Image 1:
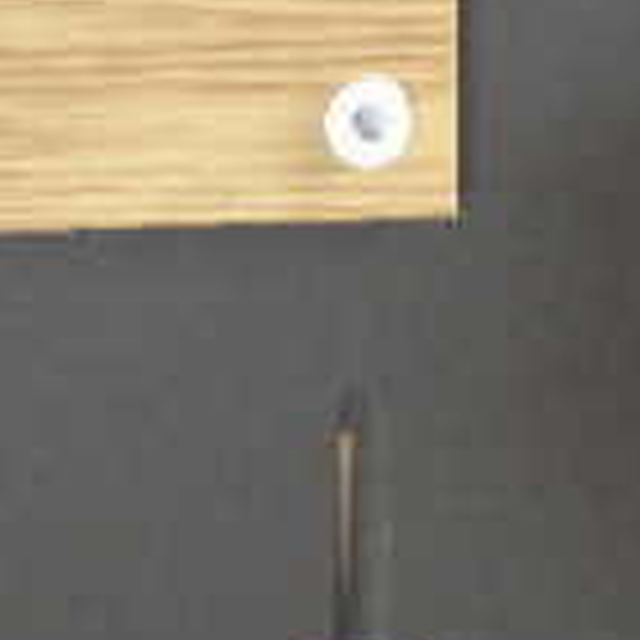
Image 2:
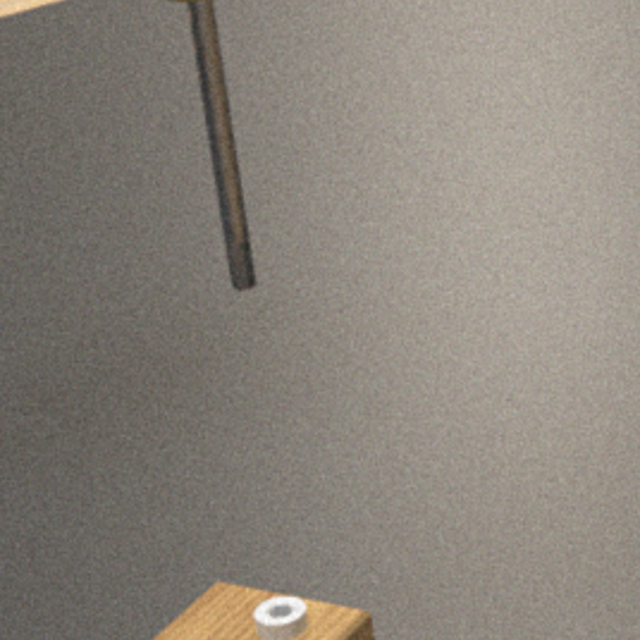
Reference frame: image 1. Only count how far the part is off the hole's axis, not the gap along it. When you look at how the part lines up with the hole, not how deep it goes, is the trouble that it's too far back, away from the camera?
Yes
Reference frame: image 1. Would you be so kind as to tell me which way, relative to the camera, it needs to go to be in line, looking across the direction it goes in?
Toward the camera
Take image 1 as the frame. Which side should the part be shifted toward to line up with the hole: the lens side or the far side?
the lens side
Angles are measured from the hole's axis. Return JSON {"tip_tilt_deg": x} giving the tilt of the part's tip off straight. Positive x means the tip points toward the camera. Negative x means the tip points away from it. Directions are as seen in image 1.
{"tip_tilt_deg": -2}
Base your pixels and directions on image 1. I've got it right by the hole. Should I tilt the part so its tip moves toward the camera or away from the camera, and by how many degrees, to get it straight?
Tip toward the camera, 2°
